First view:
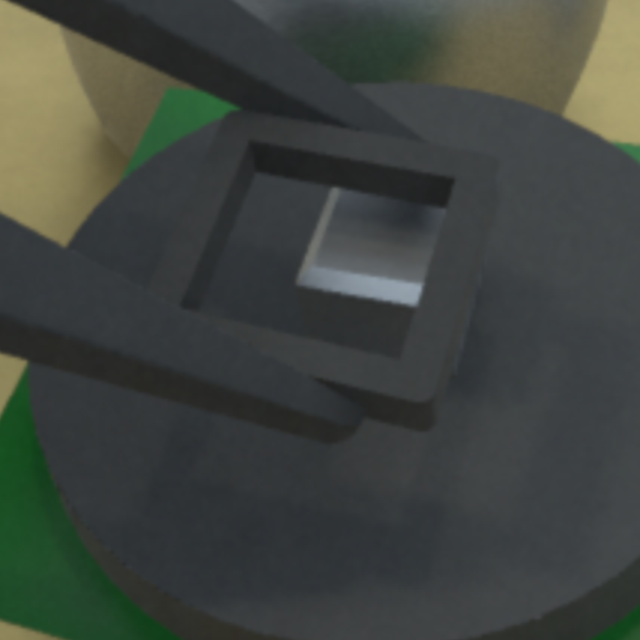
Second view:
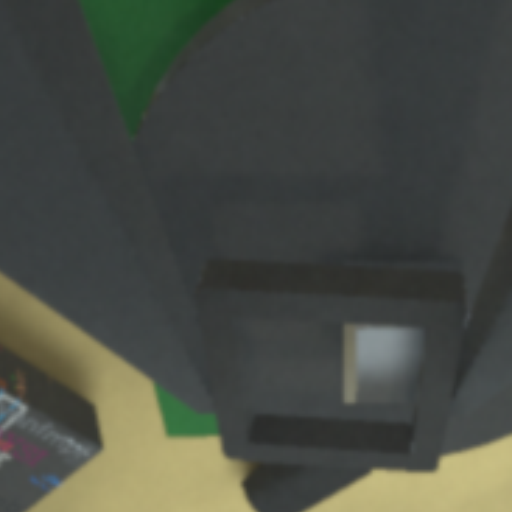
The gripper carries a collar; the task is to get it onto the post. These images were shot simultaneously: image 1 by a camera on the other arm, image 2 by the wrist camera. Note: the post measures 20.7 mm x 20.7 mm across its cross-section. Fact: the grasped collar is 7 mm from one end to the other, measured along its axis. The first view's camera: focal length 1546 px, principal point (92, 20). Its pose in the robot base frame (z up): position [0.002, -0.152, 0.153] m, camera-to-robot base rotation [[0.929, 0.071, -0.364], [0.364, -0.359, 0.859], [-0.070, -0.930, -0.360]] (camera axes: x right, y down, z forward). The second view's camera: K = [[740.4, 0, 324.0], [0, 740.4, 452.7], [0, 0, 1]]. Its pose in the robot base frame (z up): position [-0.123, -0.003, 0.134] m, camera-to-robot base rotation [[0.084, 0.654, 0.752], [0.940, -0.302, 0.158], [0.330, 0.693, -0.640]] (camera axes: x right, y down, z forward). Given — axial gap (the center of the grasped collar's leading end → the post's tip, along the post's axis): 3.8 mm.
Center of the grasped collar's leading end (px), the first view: (324, 274)
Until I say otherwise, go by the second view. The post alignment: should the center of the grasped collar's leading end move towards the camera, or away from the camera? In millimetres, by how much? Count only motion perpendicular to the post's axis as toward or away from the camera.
5.7 mm away
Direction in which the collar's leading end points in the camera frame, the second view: [0.09, -0.77, 0.63]
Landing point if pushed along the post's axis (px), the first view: (327, 292)
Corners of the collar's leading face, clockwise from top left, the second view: (202, 256), (467, 270), (437, 443), (229, 429)
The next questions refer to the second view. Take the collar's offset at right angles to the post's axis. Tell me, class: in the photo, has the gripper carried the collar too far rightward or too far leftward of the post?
It has carried it too far leftward.
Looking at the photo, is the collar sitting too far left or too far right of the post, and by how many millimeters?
Too far left, 12.0 mm
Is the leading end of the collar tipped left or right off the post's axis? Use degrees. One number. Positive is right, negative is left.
5
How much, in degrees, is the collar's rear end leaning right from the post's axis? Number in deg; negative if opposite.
-5
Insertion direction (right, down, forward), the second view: [0.01, -0.74, 0.67]
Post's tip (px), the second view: (404, 367)
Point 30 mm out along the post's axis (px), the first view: (365, 70)
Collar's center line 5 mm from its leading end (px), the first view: (320, 251)
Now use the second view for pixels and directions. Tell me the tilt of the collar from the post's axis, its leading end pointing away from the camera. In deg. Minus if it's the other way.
-3
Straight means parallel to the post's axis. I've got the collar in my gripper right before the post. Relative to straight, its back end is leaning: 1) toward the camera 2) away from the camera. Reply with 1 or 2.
2
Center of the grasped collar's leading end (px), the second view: (333, 360)
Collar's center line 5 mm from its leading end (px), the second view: (330, 382)
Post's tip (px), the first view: (387, 230)
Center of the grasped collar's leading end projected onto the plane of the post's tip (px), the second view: (333, 345)
